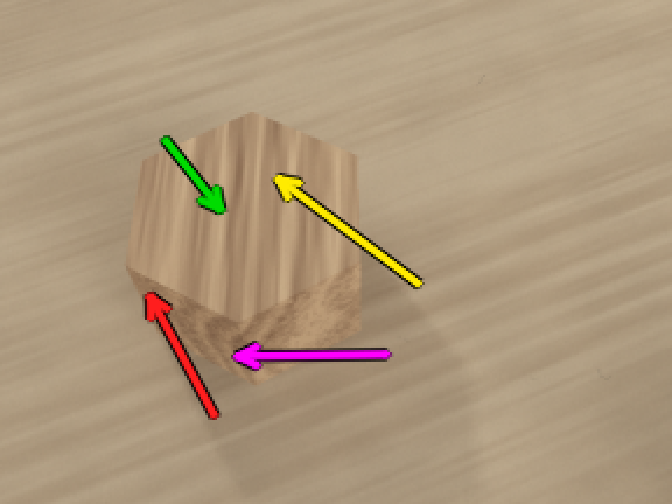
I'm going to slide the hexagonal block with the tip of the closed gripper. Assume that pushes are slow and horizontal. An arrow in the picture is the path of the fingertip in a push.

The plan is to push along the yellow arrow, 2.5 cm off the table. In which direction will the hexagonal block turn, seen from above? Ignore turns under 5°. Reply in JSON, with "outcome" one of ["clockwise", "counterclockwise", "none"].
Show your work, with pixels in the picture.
The push goes from (418, 283) to (278, 179).
In the picture, it goes mostly left.
The center of mass is at (254, 248). Projected to the push's height, it's at (249, 227).
The push's line passes above the center of mass.
Pushing left, above the center of mass, turns it counterclockwise.
Answer: {"outcome": "counterclockwise"}
